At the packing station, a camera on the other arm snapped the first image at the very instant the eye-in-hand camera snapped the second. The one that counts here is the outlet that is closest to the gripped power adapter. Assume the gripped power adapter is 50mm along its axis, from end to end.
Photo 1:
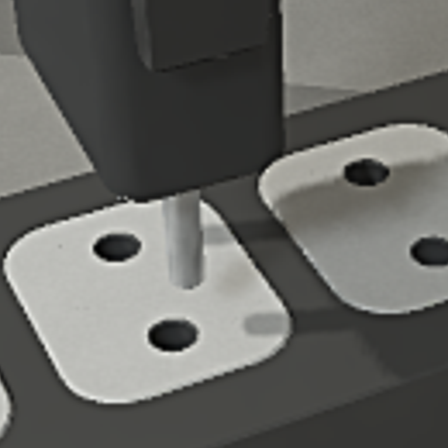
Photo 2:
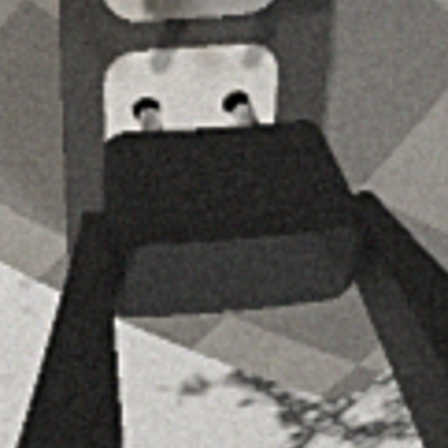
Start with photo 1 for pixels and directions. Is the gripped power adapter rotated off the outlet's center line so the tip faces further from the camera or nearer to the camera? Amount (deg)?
0°
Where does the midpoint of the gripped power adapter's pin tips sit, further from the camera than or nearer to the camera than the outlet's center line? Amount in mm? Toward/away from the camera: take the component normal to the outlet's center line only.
further, 0.8 mm
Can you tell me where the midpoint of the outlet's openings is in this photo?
(144, 289)
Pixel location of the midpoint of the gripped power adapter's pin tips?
(159, 235)
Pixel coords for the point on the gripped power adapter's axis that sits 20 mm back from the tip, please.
(146, 96)
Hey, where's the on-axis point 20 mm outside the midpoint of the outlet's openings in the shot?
(130, 157)
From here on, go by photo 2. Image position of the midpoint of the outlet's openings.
(191, 106)
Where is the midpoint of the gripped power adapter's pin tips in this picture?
(196, 114)
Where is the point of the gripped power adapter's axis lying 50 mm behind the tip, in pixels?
(240, 275)
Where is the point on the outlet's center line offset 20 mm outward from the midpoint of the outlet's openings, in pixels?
(205, 158)
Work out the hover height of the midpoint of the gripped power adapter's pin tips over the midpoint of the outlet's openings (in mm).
7.6 mm
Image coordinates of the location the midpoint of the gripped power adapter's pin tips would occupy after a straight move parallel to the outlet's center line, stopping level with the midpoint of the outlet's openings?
(191, 95)
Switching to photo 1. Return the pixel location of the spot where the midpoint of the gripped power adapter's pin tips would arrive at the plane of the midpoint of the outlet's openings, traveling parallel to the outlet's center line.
(163, 283)
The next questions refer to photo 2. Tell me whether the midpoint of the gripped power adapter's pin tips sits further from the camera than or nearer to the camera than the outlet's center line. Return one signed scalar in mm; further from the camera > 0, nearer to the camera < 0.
-2.5
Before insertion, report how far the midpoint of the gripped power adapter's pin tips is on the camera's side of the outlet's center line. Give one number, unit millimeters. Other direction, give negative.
+2.5
